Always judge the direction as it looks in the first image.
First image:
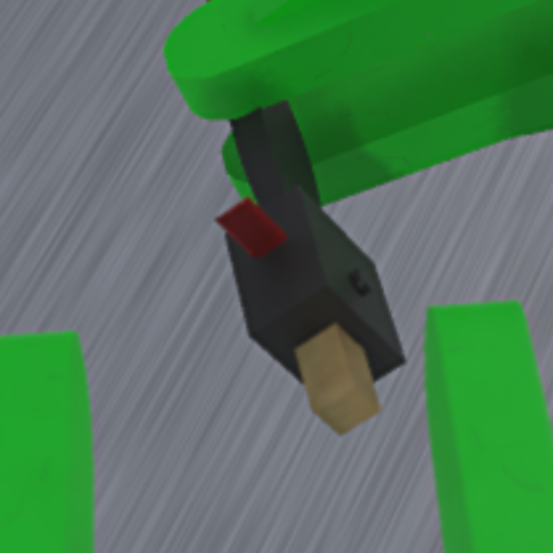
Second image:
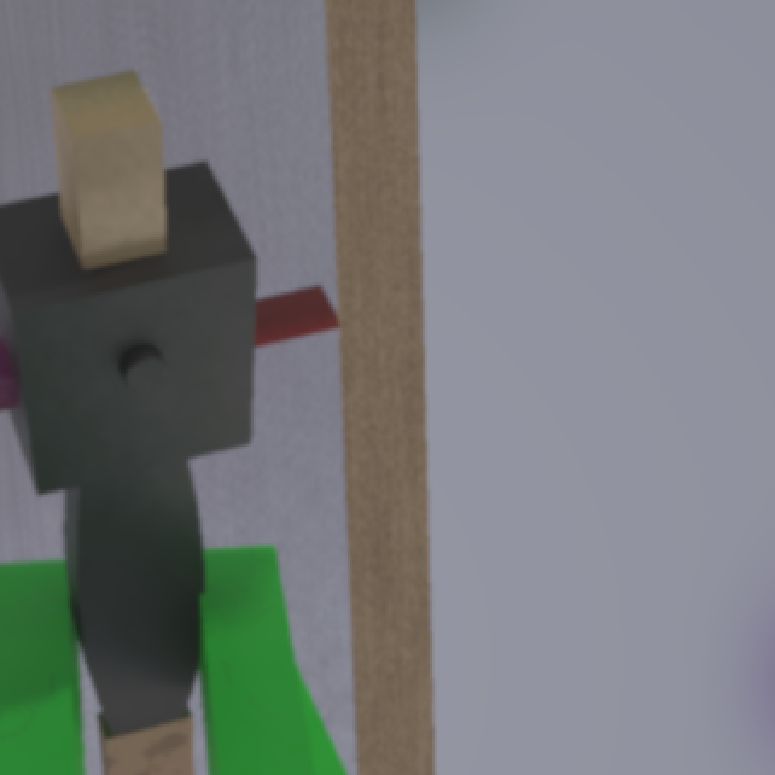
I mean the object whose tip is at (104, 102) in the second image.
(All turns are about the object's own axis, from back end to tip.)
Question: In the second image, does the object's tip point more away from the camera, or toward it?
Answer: toward

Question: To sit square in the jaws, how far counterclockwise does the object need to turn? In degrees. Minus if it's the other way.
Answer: -13

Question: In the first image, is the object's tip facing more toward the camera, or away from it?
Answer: toward

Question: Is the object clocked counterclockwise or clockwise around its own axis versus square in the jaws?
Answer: counterclockwise
